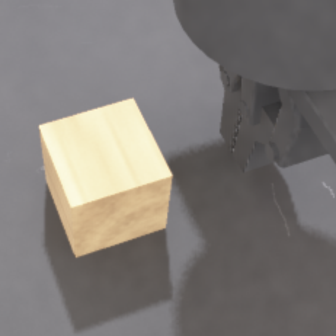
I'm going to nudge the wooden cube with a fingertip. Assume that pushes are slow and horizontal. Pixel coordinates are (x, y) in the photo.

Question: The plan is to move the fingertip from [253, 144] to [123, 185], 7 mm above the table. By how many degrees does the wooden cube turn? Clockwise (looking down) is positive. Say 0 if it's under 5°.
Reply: 0
